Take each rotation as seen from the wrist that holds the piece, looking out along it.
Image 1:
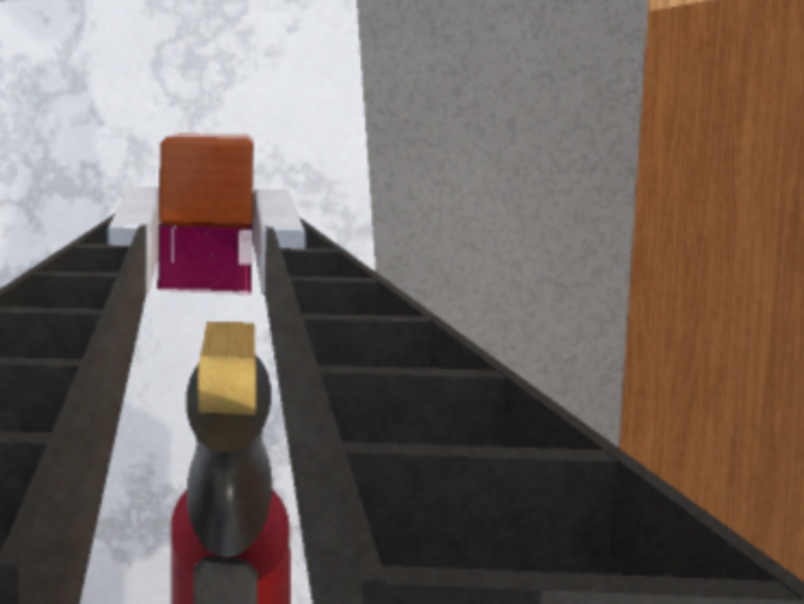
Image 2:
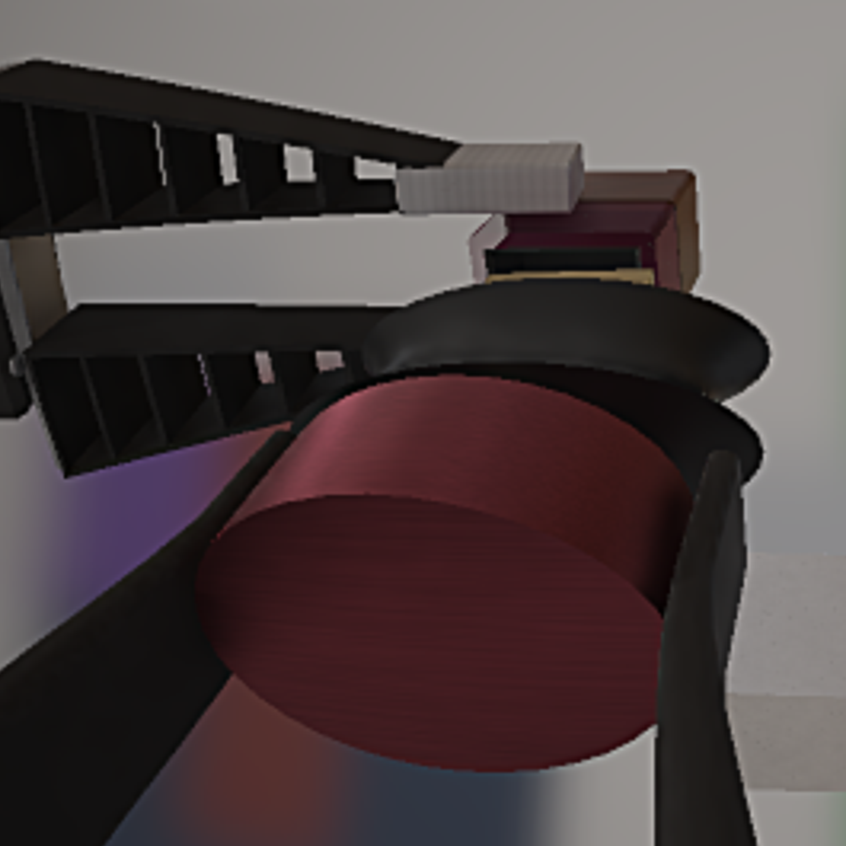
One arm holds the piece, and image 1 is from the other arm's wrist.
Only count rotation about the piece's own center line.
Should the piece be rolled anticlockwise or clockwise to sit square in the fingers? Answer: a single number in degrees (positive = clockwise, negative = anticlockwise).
0
